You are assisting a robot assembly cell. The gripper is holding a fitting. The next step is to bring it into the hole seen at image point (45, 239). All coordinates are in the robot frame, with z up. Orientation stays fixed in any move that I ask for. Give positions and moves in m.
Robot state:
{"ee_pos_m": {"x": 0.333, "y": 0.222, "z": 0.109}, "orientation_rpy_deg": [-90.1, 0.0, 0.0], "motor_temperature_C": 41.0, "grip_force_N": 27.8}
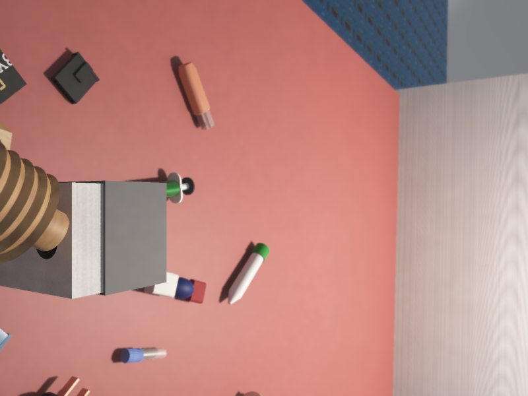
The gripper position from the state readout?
{"x": 0.333, "y": 0.222, "z": 0.109}

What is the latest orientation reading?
[-90.1, 0.0, 0.0]
